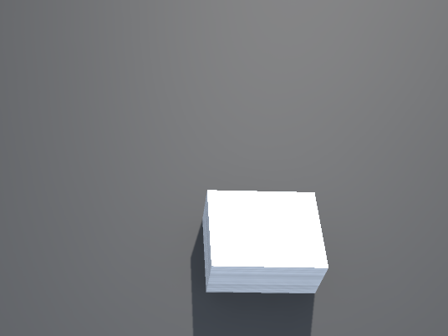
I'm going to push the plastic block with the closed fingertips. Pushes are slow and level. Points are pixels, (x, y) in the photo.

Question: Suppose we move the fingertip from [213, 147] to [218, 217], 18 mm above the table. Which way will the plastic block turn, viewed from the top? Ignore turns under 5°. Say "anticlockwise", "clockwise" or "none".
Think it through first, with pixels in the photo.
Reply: In the photo, it goes mostly down.
The center of mass is at [260, 241]. Projected to the push's height, it's at [263, 233].
The push's line passes left of the center of mass.
Pushing down, left of the center of mass, turns it counterclockwise.
Answer: anticlockwise
